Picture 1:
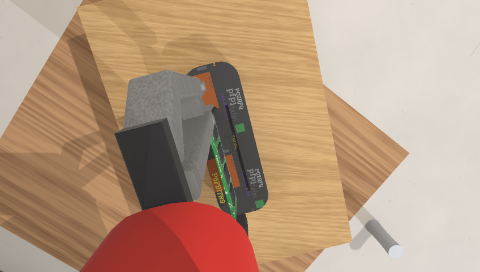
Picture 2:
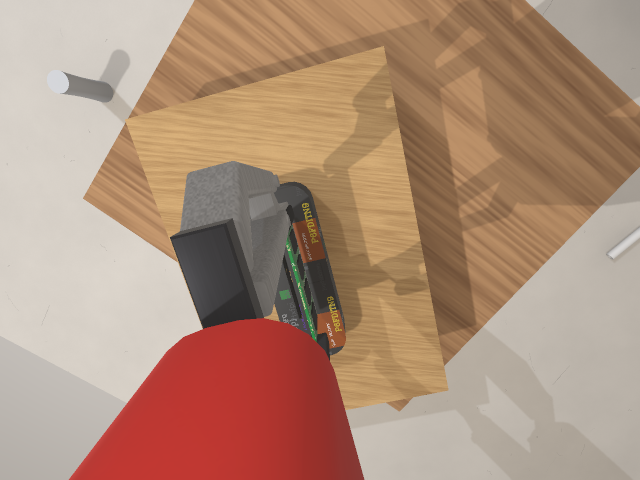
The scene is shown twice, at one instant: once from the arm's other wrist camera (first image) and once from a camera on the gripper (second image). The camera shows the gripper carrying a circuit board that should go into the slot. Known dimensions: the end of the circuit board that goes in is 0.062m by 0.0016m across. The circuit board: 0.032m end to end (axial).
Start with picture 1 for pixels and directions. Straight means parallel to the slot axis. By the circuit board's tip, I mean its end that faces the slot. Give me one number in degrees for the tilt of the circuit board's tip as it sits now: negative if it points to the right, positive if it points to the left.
-2°
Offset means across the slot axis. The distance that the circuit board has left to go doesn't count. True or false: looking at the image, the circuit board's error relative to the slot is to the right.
False
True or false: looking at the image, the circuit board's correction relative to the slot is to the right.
True
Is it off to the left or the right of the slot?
left
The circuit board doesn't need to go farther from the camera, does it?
No, it doesn't.
